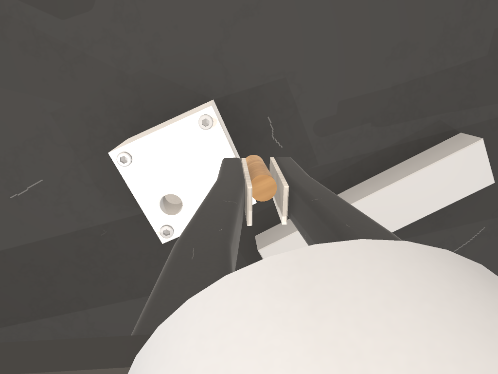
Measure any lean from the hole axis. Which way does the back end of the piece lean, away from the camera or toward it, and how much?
Toward the camera, 3 degrees.

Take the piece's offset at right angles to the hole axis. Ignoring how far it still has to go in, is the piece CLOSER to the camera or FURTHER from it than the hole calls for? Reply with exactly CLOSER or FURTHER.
CLOSER

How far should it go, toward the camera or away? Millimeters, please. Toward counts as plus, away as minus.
-24.5 mm

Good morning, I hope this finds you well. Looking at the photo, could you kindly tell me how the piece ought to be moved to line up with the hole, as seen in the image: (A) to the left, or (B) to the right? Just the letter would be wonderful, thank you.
A
